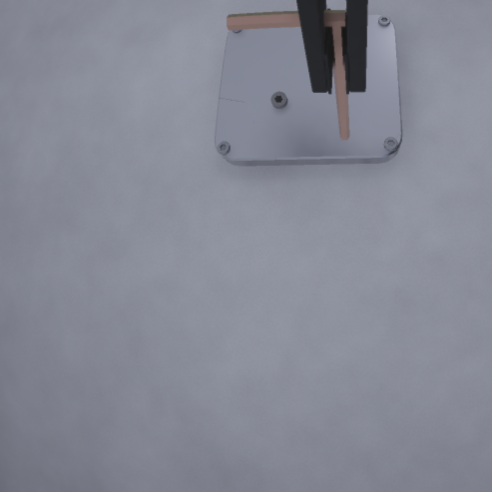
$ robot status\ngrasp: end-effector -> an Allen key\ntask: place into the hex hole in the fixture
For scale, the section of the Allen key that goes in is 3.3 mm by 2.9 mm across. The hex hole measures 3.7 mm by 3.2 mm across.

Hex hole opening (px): (278, 98)
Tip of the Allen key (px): (344, 136)
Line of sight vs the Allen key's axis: 22°
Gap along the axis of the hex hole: 33.0 mm
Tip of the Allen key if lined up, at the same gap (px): (262, 62)
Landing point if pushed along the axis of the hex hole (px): (347, 162)
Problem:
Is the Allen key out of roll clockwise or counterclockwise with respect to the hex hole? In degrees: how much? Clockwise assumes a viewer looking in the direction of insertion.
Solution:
Unclear from this view: somewhere between 20° clockwise and 15° counterclockwise. A closer look or another angle would help.
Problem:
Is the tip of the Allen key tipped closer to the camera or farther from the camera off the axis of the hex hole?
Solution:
Closer
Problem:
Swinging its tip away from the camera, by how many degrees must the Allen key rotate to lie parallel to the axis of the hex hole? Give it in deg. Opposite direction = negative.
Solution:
3
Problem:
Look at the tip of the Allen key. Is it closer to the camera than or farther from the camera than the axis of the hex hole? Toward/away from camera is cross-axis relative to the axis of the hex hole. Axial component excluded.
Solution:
Closer
